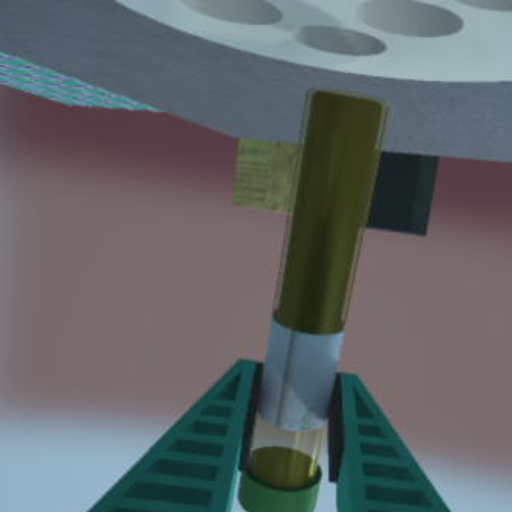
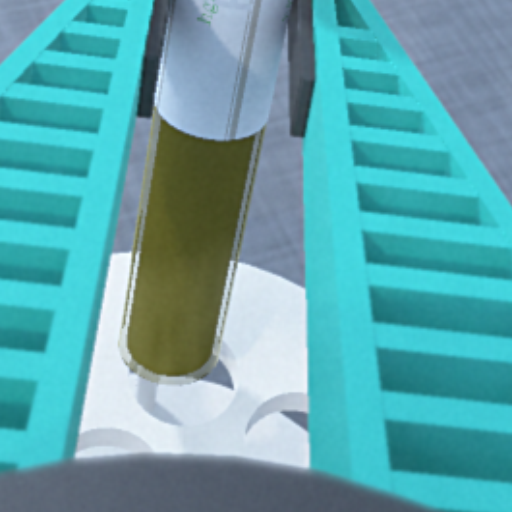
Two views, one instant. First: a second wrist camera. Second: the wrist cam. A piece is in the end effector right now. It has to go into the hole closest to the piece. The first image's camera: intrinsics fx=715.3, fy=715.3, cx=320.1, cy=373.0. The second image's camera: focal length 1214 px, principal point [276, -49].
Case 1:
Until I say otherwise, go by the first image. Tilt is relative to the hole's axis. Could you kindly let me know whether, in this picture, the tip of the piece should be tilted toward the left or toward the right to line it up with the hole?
The tip should be tilted toward the left.
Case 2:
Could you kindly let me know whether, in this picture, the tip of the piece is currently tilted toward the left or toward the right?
The tip is tilted toward the right.
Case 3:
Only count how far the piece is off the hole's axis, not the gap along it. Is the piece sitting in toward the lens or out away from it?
in
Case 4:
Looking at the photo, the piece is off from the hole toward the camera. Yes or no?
Yes
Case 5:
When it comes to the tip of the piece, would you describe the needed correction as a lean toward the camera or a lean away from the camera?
Away
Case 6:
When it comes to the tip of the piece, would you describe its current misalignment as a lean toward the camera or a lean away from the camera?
Toward
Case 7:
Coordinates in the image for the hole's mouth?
[339, 41]
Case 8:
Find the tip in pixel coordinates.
[348, 93]
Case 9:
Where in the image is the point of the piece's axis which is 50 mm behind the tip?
[311, 303]
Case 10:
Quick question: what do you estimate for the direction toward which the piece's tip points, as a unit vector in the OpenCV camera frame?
[0.17, -0.89, -0.42]
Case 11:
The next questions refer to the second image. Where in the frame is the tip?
[168, 350]
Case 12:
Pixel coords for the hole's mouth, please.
[184, 373]
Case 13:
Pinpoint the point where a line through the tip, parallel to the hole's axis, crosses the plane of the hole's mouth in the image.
[163, 380]
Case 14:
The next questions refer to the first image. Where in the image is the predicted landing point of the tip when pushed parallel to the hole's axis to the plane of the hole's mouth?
[356, 42]
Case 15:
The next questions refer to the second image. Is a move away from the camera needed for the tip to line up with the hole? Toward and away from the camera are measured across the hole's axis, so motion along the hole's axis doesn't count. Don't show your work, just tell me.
Yes
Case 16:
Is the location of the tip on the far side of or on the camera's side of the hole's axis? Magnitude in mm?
Camera's side, 2 mm
